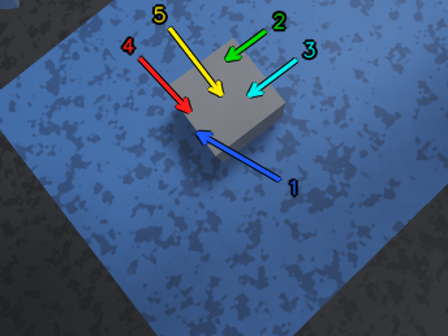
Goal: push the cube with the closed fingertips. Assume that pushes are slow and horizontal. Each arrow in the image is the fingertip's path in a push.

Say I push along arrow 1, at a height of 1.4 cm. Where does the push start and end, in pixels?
From (278, 179) to (198, 133)

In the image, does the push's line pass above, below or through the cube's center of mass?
Below it

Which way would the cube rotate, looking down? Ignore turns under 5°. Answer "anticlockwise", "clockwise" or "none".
clockwise
